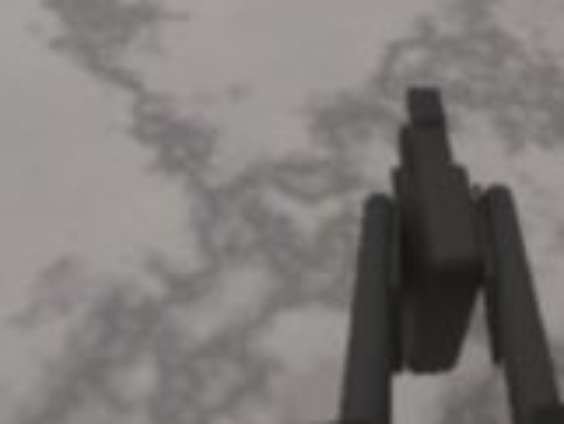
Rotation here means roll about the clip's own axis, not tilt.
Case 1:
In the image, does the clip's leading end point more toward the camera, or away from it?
away
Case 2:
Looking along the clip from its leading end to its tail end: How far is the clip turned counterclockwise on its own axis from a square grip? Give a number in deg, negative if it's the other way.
11
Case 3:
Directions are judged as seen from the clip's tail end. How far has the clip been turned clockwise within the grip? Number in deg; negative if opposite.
11
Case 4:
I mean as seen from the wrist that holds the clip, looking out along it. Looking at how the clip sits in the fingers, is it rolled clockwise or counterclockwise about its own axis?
clockwise
